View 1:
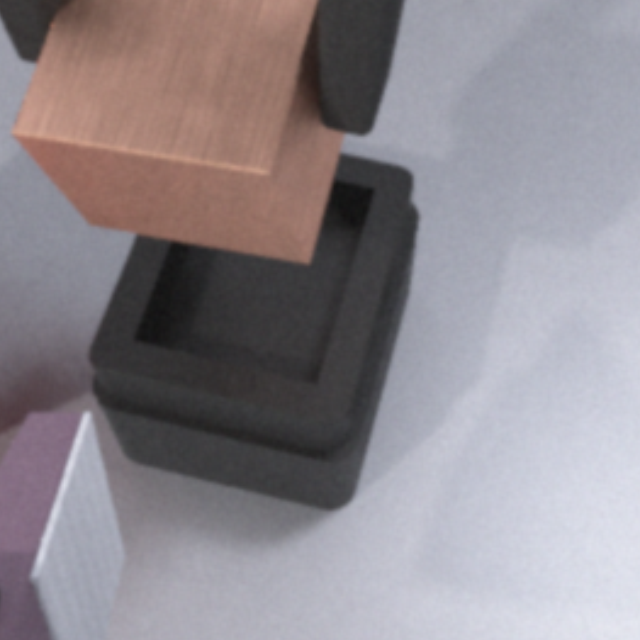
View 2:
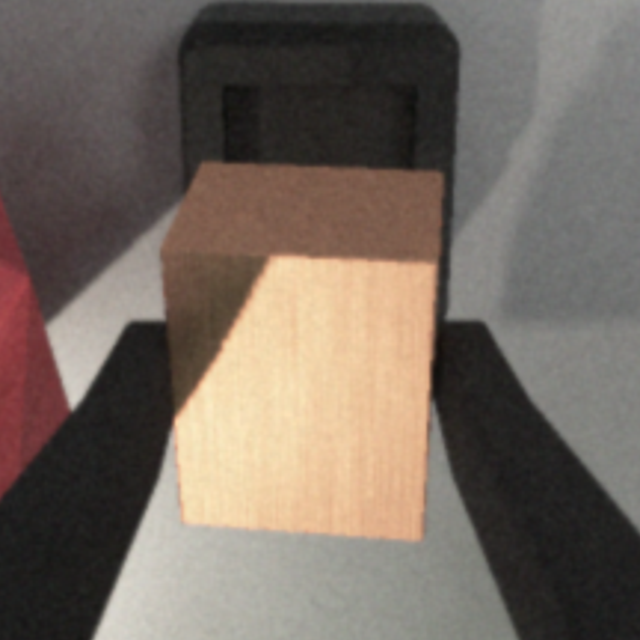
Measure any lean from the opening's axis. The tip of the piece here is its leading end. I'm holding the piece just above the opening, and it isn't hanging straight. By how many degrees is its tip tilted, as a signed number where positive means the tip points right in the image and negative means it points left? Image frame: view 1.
10°
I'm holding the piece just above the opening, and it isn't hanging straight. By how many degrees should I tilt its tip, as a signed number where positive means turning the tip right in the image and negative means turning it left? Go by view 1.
-10°
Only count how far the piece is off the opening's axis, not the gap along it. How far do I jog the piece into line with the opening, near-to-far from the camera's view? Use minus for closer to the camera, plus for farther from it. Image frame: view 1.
+1.5 mm
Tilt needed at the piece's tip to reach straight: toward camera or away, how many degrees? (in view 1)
Toward, 6°
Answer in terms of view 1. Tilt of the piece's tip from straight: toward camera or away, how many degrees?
Away, 6°
